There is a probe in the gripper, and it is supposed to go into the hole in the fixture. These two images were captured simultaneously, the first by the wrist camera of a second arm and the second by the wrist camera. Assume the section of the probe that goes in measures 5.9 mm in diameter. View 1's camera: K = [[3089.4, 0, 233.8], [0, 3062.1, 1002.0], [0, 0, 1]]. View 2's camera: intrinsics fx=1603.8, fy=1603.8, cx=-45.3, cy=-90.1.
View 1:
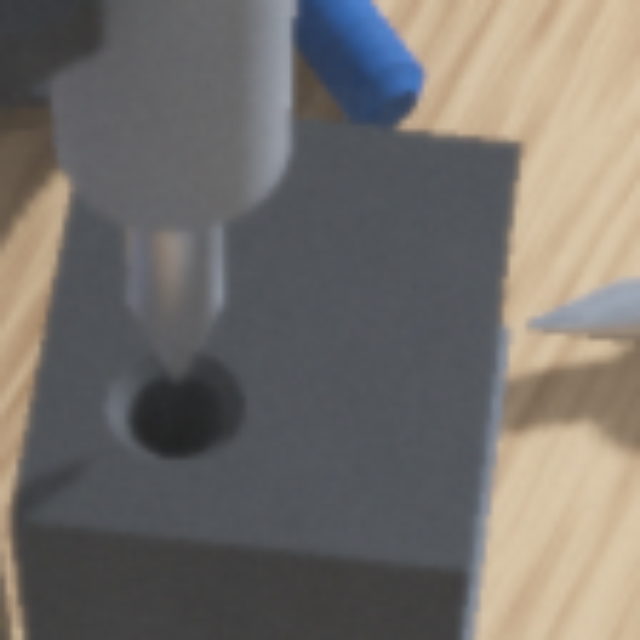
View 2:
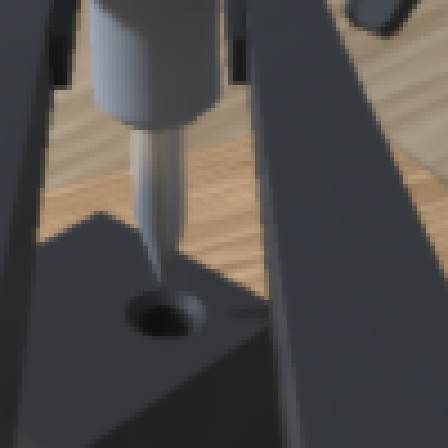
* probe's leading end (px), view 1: [177, 376]
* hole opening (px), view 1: [176, 406]
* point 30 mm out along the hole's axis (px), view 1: [166, 111]
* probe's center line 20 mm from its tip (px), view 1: [173, 183]
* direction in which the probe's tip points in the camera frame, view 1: [0.00, 0.39, 0.92]
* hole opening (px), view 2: [165, 313]
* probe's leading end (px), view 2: [164, 282]
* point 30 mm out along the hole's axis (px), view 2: [156, 78]
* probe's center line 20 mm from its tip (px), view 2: [158, 126]
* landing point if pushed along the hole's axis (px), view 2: [165, 311]
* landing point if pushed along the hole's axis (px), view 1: [178, 410]
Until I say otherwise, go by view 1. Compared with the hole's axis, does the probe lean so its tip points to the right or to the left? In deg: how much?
0°
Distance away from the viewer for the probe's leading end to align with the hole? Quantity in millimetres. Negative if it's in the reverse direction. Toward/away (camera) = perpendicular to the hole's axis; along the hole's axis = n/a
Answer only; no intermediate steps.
0.3
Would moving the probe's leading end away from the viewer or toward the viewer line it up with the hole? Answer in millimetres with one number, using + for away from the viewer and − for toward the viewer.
0.3
